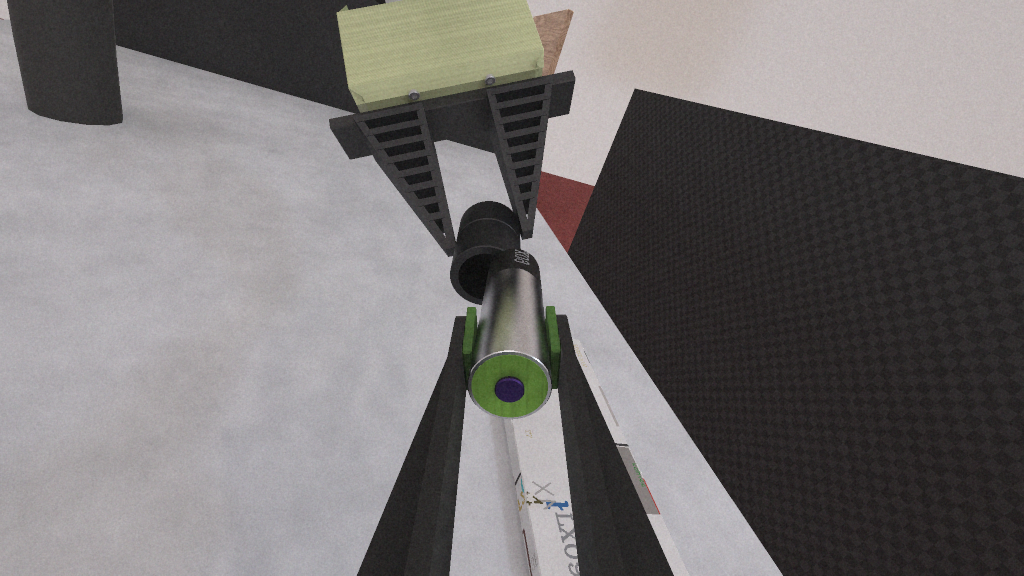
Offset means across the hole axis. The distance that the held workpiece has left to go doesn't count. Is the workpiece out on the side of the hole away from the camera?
No
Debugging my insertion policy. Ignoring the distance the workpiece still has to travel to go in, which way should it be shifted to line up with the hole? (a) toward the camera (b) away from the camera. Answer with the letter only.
b
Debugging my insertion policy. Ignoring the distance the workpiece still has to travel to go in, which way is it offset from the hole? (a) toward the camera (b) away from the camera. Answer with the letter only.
a
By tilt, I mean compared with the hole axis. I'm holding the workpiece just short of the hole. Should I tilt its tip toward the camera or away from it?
Toward the camera.
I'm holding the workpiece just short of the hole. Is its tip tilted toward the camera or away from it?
Away from the camera.
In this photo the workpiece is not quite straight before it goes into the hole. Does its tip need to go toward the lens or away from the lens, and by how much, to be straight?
Toward the lens, 11°
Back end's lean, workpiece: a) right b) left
b
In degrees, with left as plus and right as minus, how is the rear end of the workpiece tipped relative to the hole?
+2°
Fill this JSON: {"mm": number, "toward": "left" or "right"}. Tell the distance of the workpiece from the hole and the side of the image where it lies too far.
{"mm": 10.3, "toward": "right"}
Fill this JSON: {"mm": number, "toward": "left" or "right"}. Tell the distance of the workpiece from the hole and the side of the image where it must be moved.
{"mm": 10.3, "toward": "left"}
